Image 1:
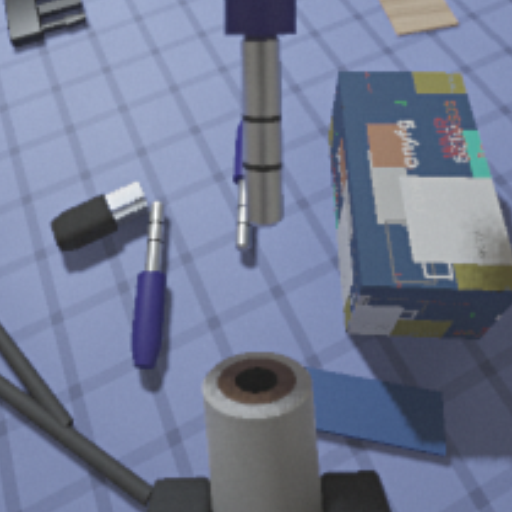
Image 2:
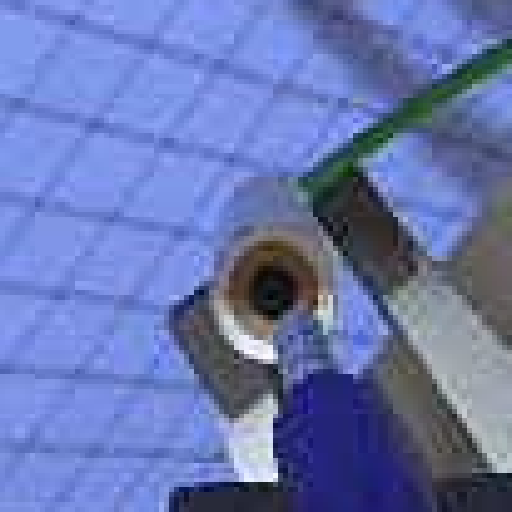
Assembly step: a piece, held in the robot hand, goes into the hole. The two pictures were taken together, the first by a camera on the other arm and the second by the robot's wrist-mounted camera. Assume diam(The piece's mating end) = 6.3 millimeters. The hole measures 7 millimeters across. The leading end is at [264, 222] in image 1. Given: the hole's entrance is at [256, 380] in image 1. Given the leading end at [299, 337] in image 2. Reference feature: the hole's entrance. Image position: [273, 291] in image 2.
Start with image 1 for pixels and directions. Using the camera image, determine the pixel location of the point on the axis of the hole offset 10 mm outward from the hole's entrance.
[251, 317]
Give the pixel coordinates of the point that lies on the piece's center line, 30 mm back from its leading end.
[260, 34]
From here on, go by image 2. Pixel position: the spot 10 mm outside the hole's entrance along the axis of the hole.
[274, 314]
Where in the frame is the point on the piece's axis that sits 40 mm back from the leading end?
[346, 483]
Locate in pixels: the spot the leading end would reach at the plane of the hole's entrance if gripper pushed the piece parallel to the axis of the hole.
[293, 277]
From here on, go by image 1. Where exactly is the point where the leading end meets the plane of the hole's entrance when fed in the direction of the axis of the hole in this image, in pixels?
[277, 379]
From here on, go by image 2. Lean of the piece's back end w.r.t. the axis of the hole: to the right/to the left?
Right
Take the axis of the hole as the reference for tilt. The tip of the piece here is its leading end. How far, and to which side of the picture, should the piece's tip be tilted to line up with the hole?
4° to the right
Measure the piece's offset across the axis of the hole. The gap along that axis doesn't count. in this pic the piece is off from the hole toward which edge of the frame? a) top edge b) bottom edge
a
